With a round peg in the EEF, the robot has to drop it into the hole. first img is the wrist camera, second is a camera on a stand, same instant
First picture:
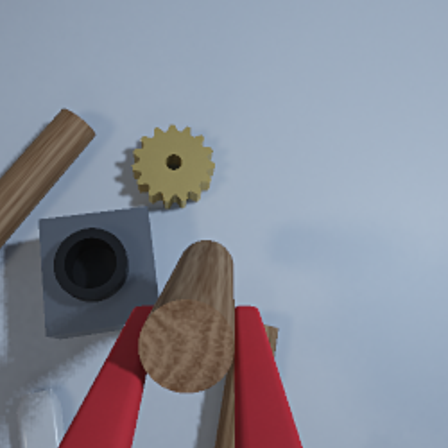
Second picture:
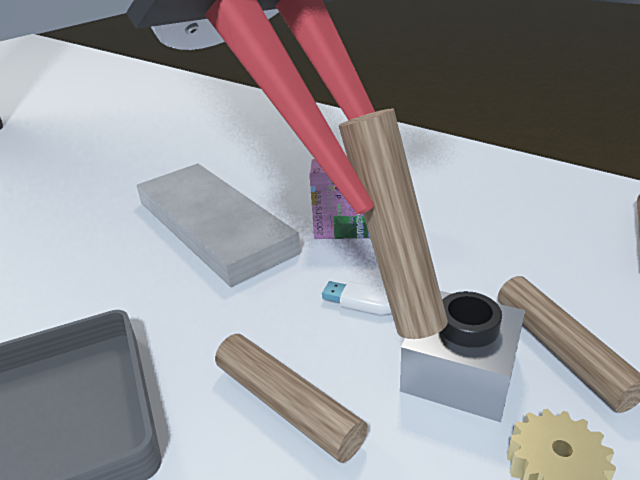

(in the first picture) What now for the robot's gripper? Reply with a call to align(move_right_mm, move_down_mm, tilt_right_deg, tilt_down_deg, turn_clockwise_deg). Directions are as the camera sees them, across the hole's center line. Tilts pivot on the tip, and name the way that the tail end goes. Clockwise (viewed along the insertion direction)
align(-42.9, -4.7, 6, -21, 0)
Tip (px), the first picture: [206, 267]
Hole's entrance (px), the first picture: [90, 262]
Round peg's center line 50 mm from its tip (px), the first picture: [196, 306]
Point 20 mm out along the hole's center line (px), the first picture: [82, 253]
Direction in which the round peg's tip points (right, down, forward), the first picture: [0.00, -0.07, 1.00]
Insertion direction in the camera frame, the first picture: [-0.11, 0.28, 0.95]
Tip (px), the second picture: [421, 325]
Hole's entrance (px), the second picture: [470, 310]
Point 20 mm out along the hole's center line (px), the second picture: [474, 275]
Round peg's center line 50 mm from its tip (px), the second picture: [388, 201]
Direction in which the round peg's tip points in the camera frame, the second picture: [0.29, 0.92, 0.28]
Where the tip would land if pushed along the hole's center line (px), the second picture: [419, 368]
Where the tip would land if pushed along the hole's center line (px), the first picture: [202, 277]
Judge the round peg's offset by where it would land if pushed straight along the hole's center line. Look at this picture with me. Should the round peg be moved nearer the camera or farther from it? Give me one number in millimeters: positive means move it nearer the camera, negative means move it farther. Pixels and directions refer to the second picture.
-39.0 mm
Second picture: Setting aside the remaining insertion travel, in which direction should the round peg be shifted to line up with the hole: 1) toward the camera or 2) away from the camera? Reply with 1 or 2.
2
